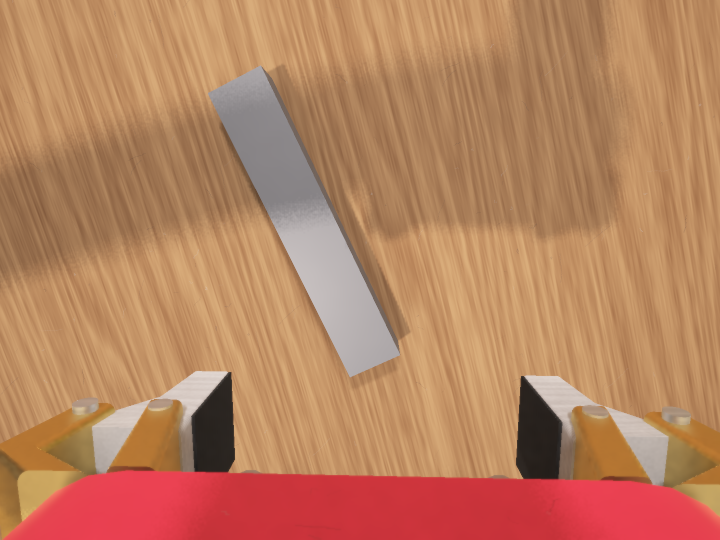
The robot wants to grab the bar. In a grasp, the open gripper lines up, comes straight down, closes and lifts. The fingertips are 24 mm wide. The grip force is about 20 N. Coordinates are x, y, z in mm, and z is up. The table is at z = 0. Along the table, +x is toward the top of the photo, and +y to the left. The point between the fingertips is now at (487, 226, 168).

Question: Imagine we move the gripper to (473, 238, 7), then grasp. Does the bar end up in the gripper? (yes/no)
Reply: yes

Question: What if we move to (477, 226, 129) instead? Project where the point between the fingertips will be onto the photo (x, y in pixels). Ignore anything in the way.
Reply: (374, 390)

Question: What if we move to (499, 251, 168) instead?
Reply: (275, 371)

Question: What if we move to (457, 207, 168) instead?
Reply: (445, 526)
